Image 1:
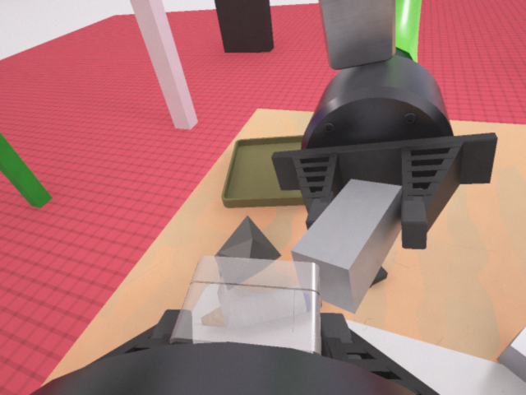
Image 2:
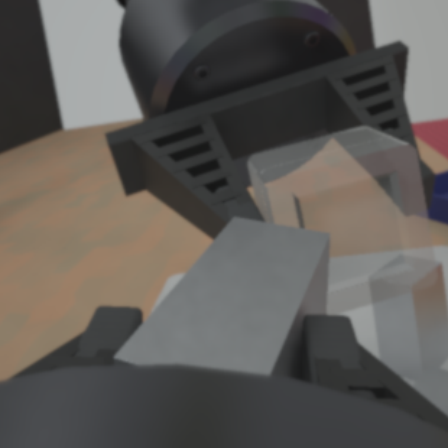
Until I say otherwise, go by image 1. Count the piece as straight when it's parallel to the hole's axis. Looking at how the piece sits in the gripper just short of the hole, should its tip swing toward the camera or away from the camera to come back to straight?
Its tip should swing 2° toward the camera.
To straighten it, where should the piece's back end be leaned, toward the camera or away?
It should be leaned away from the camera.
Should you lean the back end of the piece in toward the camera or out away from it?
away
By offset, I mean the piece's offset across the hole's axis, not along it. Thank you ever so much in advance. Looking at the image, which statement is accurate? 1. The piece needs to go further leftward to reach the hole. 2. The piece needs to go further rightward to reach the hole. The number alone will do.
1
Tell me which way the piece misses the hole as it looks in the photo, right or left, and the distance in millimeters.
Right, 19.1 millimeters
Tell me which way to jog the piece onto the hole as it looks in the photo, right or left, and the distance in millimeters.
Left, 19.1 millimeters
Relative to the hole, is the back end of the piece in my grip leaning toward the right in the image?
Yes
